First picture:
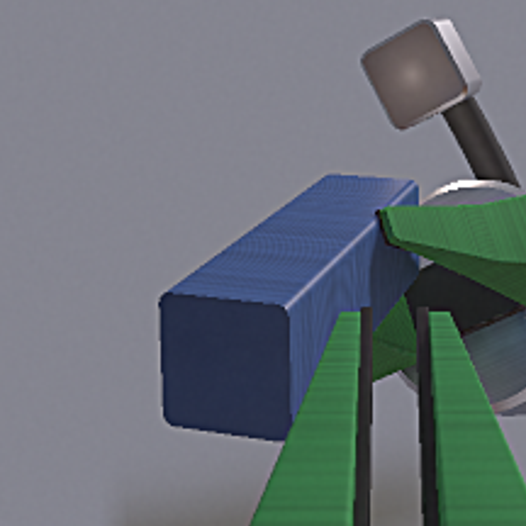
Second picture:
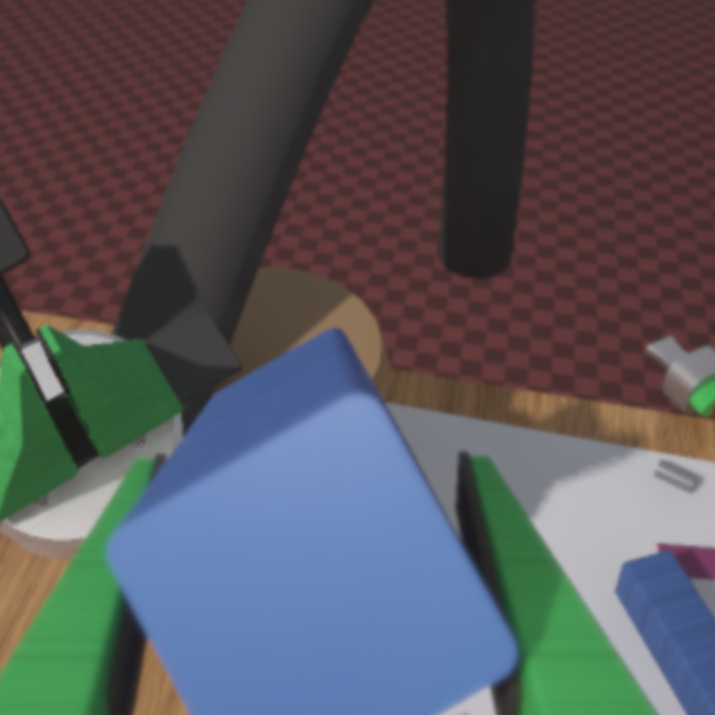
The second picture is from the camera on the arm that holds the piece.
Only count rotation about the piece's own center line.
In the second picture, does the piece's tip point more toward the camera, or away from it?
away

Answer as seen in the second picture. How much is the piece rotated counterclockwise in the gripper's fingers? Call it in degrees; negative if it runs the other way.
29
